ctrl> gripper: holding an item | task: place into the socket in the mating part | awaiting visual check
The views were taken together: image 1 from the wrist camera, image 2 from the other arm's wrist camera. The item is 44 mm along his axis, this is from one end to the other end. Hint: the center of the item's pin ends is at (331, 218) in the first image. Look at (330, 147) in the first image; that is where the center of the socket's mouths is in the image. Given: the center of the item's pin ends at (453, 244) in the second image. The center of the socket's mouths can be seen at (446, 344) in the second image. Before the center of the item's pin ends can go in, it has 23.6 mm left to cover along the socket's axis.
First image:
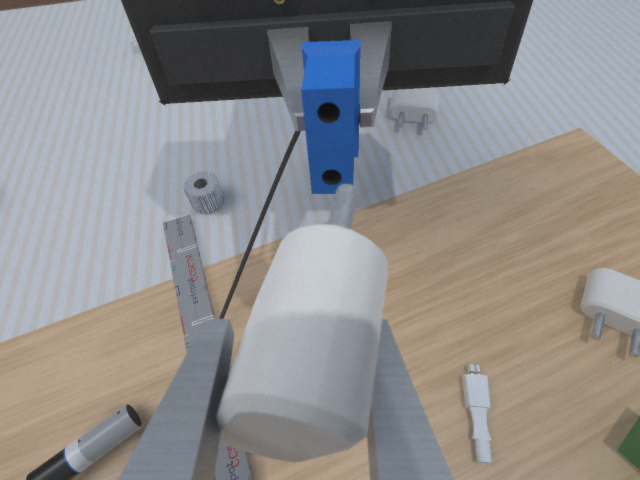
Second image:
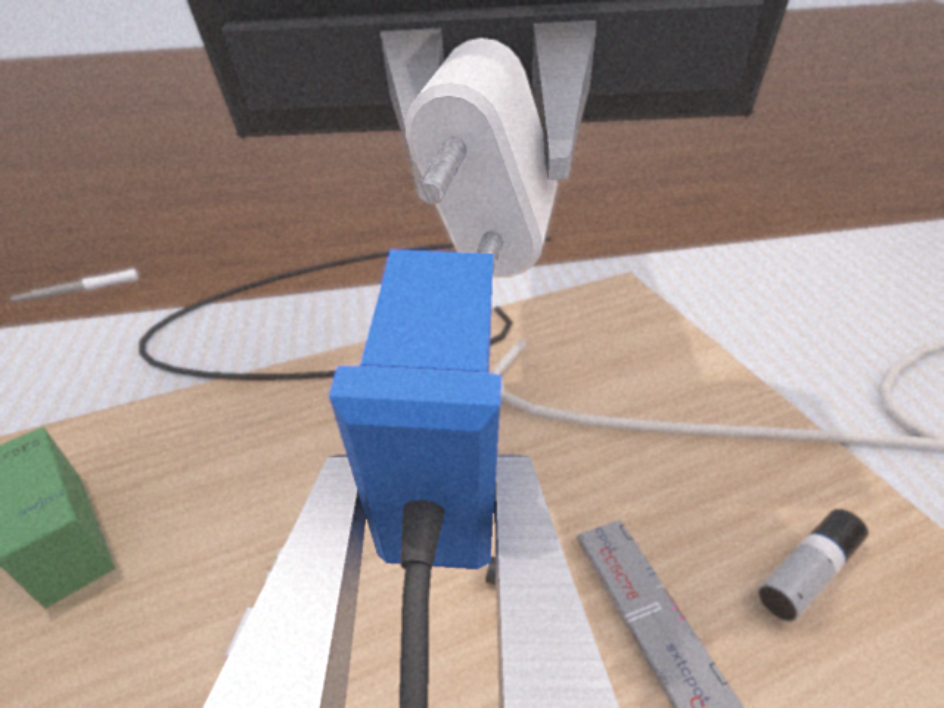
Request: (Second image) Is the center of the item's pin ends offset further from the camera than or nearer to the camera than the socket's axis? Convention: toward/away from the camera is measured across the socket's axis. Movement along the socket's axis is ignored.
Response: further
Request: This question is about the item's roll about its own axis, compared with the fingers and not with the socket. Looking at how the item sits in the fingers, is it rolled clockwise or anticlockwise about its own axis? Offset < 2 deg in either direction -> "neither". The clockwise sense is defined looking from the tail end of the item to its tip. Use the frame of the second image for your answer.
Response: clockwise
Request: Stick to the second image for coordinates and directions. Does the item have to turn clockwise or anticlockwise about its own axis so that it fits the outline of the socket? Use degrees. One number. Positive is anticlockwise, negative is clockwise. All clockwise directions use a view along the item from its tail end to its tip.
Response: 23
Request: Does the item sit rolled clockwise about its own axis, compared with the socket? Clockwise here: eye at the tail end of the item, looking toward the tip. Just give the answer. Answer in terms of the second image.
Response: yes
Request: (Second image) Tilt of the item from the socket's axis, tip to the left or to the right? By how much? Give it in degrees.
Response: left, 9 deg
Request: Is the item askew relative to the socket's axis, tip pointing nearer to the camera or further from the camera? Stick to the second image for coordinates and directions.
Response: nearer
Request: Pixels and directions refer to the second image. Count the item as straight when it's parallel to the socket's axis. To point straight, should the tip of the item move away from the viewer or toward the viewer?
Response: away
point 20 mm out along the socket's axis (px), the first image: (326, 201)
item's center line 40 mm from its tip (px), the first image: (280, 414)
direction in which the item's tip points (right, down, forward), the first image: [0.21, -0.77, 0.60]
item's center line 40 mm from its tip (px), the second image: (499, 141)
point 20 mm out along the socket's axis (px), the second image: (459, 251)
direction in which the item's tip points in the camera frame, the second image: [-0.22, 0.68, -0.70]
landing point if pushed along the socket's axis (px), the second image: (437, 351)
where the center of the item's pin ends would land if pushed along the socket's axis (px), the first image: (335, 152)
